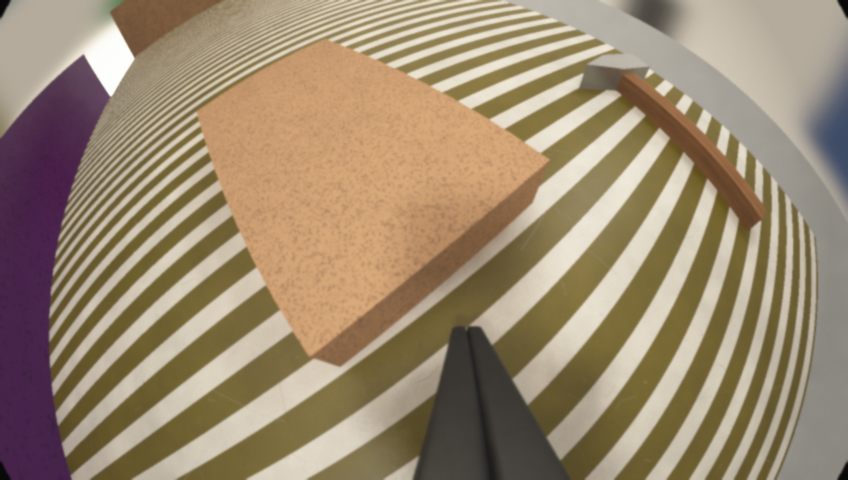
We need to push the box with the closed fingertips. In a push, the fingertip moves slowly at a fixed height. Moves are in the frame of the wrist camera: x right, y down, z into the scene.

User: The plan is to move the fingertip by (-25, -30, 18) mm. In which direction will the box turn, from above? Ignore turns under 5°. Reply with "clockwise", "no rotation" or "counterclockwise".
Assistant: no rotation

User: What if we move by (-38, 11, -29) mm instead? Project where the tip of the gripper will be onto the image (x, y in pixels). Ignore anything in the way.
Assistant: (335, 399)

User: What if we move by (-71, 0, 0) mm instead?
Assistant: (273, 323)

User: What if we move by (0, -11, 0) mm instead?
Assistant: (467, 300)
